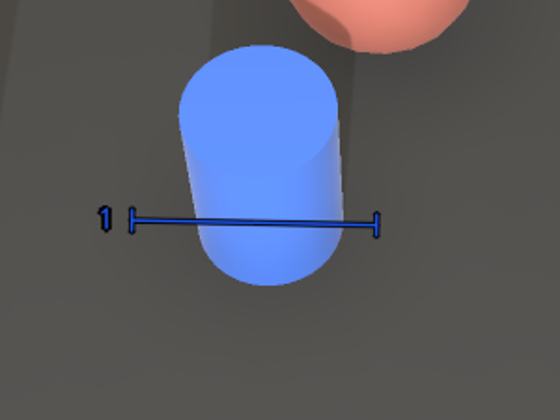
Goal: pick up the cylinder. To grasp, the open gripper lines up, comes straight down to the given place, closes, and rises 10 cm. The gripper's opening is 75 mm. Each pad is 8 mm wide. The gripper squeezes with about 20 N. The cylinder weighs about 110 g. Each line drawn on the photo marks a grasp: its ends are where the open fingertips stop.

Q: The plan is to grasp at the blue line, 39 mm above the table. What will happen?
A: It slips out as the fingers close.
